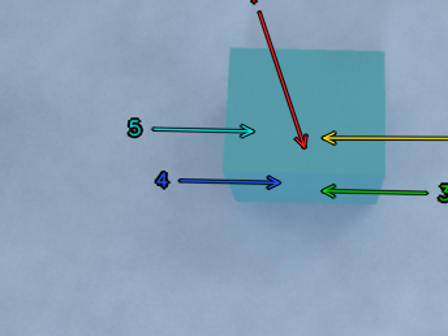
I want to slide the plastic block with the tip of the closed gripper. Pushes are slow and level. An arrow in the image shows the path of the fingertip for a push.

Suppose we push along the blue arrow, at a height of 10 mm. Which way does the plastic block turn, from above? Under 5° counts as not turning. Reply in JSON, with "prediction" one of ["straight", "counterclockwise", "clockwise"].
{"prediction": "counterclockwise"}
